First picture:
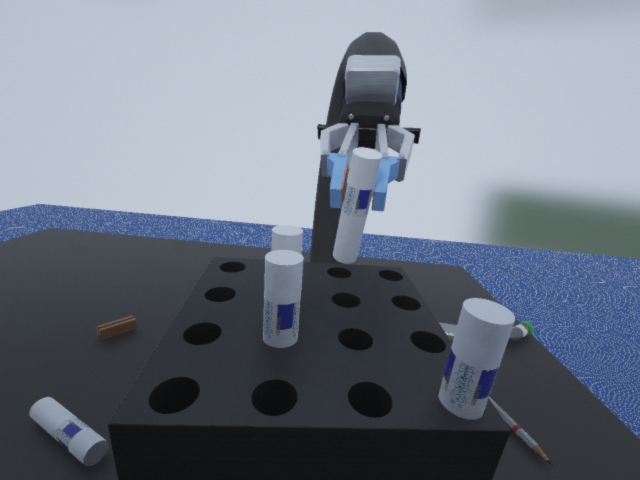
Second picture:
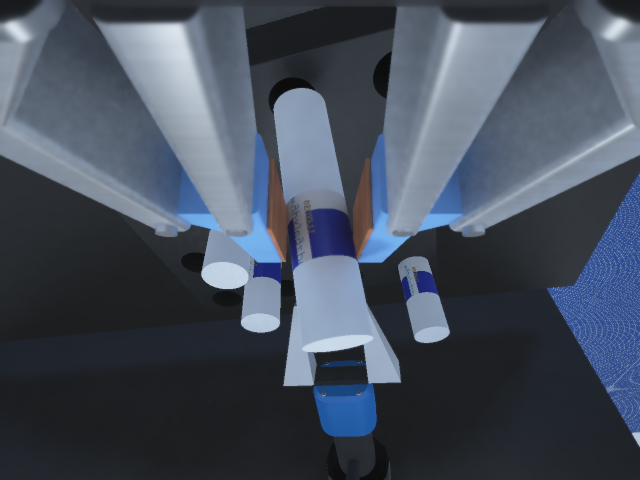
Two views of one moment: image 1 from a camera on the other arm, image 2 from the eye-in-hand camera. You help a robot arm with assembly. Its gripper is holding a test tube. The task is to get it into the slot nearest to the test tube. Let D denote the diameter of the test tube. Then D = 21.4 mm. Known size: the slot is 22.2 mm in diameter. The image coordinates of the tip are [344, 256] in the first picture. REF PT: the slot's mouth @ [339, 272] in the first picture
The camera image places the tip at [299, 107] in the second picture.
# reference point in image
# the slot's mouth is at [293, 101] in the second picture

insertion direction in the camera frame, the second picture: [-0.05, -0.75, 0.66]
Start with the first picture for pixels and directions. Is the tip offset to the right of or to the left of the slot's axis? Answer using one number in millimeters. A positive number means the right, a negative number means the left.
3.0
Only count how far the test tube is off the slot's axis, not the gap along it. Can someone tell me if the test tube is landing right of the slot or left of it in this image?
It's landing right of it.
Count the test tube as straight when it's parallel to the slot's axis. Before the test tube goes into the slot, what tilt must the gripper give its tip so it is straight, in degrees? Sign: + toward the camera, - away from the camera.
+15.0°
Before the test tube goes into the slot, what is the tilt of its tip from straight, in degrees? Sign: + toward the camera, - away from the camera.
-15.0°
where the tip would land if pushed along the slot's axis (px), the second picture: [299, 91]
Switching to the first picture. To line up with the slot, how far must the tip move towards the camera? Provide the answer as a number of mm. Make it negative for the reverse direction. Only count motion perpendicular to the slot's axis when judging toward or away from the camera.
4.8
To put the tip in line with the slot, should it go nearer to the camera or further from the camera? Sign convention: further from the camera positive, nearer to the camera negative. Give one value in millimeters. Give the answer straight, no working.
-4.8
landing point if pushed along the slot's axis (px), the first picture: [342, 270]
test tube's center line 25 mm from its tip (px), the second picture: [307, 155]
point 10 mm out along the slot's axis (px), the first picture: [340, 262]
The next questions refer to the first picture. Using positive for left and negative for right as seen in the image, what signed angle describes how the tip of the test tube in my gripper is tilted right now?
4.4°
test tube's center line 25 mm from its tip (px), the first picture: [349, 233]
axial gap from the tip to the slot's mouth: 13.9 mm
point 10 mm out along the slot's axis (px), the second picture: [293, 113]
